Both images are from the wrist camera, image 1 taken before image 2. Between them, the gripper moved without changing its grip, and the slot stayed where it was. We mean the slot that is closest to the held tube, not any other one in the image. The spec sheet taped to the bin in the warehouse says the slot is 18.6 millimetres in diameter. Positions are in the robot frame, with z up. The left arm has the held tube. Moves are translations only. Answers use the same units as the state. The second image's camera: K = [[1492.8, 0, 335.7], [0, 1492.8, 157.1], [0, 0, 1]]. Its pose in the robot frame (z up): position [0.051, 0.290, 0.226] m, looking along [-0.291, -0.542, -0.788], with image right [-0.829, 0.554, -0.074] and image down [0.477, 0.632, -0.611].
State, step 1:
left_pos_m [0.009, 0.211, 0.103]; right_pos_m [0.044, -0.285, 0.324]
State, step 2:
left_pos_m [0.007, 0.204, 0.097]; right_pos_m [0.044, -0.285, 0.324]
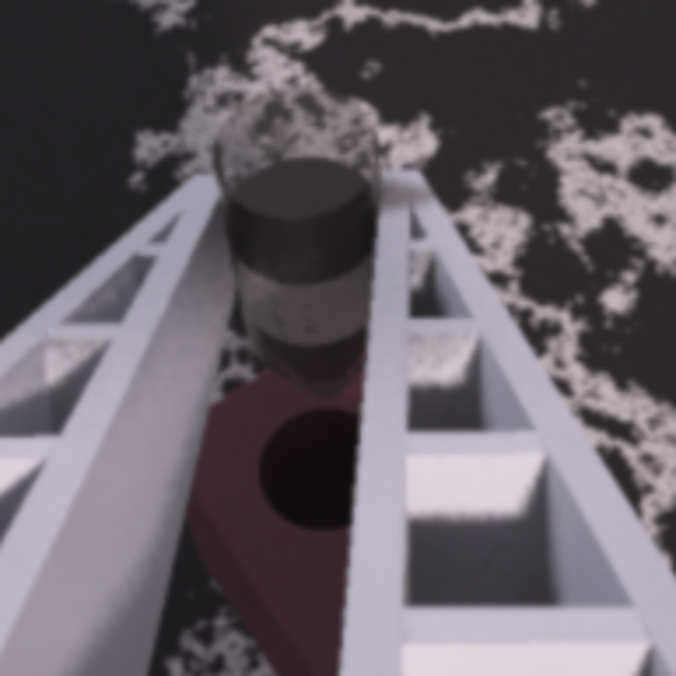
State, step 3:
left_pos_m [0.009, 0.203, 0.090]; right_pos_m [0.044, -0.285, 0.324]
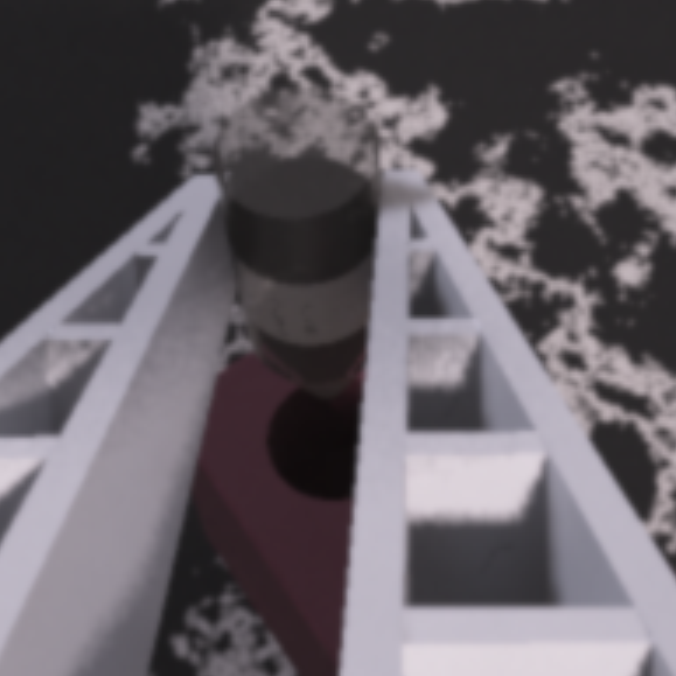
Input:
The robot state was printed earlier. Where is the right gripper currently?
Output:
[0.044, -0.285, 0.324]
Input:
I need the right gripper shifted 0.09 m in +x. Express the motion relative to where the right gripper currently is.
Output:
[0.090, 0.000, 0.000]
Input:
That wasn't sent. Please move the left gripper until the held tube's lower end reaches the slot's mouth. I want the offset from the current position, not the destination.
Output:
[0.000, 0.000, -0.014]
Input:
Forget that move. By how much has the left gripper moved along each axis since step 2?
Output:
[0.002, -0.001, -0.007]
